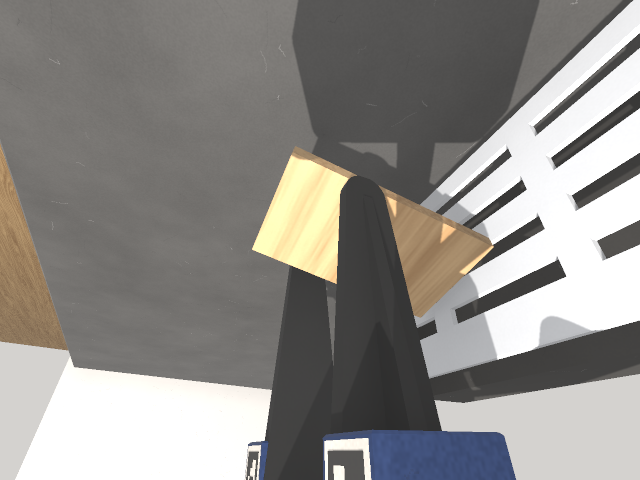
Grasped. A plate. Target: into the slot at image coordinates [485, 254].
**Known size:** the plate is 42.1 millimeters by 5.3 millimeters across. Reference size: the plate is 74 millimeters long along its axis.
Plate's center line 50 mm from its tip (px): (334,229)
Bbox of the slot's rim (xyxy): [442, 211, 544, 287]
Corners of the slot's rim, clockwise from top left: (442,272), (537,211), (544,229), (445,287)
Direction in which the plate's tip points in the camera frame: [0.91, 0.39, 0.17]
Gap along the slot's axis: 3 mm
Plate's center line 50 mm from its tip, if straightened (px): (332,252)
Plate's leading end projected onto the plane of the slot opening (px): (457,282)
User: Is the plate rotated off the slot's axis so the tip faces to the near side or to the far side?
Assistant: Near side
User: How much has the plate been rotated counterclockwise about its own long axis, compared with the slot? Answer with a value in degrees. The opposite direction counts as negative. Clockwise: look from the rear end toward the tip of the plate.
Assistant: 16.2
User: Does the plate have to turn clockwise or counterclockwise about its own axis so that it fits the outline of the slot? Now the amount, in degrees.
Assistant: Clockwise, 16.2 deg
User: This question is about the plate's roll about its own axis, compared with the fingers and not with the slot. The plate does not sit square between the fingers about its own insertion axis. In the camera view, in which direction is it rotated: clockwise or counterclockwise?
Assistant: Counterclockwise
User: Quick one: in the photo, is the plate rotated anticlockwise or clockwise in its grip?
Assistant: It's rotated anticlockwise in its grip.
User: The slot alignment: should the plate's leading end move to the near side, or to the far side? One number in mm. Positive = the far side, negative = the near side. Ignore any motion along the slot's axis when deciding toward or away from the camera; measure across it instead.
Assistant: -9
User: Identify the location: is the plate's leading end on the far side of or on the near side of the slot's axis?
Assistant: Far side
